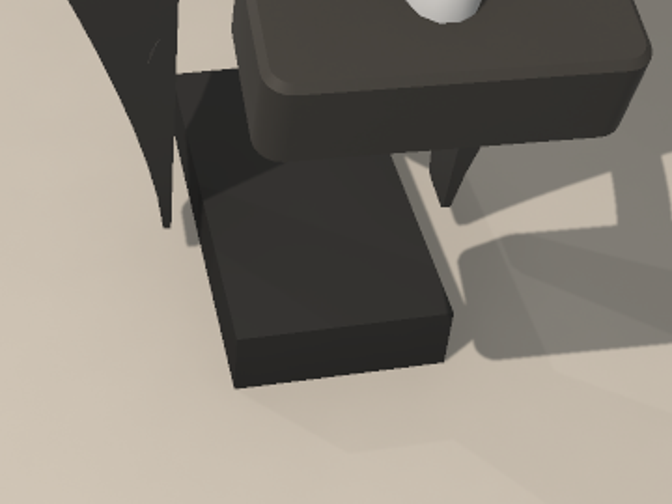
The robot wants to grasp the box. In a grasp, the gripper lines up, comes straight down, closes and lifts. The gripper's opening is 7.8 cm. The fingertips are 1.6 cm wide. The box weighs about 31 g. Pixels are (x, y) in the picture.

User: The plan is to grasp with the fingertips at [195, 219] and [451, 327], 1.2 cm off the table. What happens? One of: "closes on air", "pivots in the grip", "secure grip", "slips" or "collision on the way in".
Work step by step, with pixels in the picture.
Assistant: Way in: a finger hits the box at [200, 193].
Answer: collision on the way in
